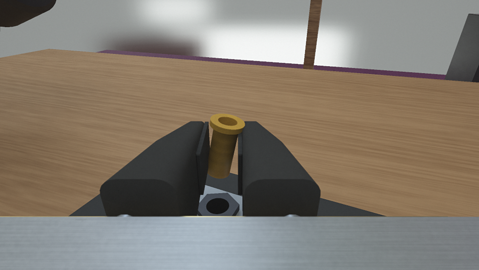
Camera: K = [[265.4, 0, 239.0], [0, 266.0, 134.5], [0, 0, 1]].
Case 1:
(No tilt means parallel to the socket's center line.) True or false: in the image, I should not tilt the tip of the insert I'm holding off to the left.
True
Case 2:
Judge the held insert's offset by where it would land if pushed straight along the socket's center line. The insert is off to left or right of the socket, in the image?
Right
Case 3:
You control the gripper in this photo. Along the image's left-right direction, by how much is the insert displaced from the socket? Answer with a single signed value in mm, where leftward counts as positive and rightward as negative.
-0.8 mm
